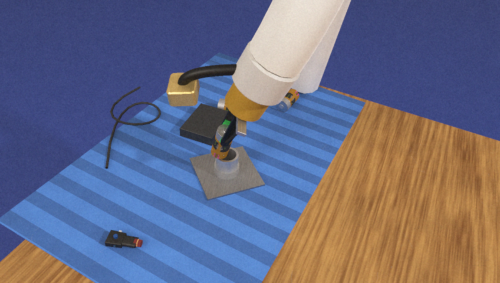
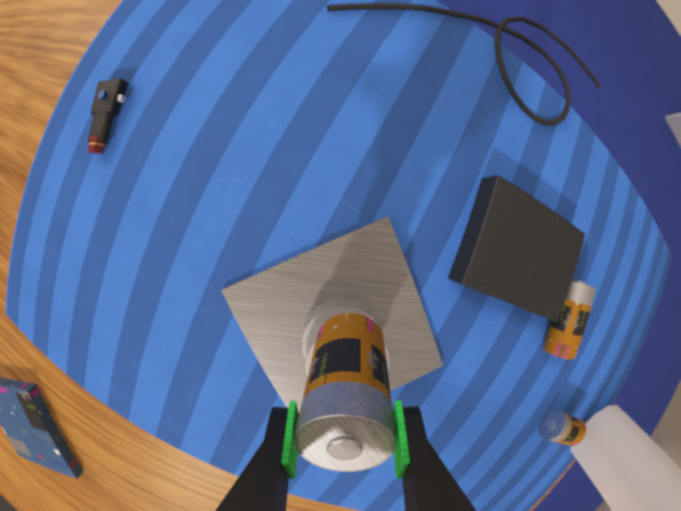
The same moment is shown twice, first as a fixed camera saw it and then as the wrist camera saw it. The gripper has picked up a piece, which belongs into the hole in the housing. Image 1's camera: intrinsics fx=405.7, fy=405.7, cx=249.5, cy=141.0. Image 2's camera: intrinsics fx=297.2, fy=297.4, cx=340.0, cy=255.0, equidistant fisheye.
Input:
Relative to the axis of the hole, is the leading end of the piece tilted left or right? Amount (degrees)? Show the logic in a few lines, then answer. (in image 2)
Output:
Leading end at (350, 341)
50 mm back along its center line: (344, 447)
If it were straight, that would be at (376, 421)
The difference has a component of 39.5 px left
At about 4.1 px/mm, that's 39.5 / 4.1 = 9.6 mm
Its back end leans asin(9.6 / 50) = 11° that way, so its leading end points right
Answer: 11 degrees right
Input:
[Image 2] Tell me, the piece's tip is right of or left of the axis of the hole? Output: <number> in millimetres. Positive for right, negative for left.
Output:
3.5
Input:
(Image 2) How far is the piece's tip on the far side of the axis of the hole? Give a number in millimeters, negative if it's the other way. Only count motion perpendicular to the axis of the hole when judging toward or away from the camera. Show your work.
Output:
Image 2: leading end at (350, 341), hole at (348, 366)
Image 1: leading end at (219, 152), hole at (227, 154)
Let g be the gap along the axis, d the offset away from image 2's camera, and s the offset to the right in image 2
s ≈ 3.5 mm
In image 2 it looks -9.1 mm out along the axis: 0.48 g + 0.88 d - 0.03 s = -9.1
In image 1 it looks 2.6 mm out along the axis: 0.73 g + 0.16 d + 0.66 s = 2.6
Solving: g = 3.0 mm, d = -11.9 mm
Answer: -11.9
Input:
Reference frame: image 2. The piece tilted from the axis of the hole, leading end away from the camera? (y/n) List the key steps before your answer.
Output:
Leading end at (350, 341)
50 mm back along its center line: (344, 447)
If it were straight, that would be at (376, 421)
The difference has a component of 21.1 px away from the camera
At about 2.87 px/mm, that's 21.1 / 2.87 = 7.4 mm
Its back end leans asin(7.4 / 50) = 9° that way, so its leading end points towards the camera
Answer: no
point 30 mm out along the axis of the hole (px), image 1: (228, 139)
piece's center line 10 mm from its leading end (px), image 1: (220, 148)
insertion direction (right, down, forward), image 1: [-0.07, 0.75, 0.65]
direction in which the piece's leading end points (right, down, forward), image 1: [-0.26, 0.62, 0.74]
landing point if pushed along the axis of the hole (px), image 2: (349, 338)
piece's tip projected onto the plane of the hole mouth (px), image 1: (219, 153)
